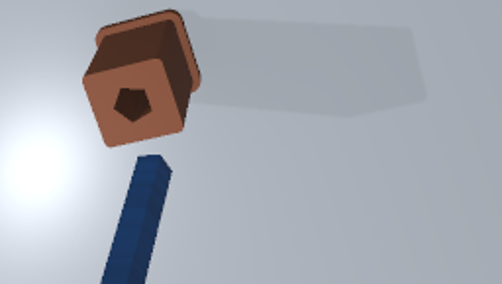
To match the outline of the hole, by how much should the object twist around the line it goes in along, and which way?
Clockwise, 11°.
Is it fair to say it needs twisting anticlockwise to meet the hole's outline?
No
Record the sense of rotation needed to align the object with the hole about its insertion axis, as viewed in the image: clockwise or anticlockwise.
clockwise
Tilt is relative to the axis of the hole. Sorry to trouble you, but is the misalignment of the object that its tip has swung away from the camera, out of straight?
No
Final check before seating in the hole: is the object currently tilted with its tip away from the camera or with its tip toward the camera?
It is tilted with its tip 15° toward the camera.
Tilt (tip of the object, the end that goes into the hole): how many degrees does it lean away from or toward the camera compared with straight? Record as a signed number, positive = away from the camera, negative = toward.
-15°
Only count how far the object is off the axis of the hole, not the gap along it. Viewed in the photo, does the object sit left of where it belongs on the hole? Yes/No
No
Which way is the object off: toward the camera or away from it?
Away from the camera, 1.1 mm.
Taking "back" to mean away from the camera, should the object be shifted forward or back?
forward
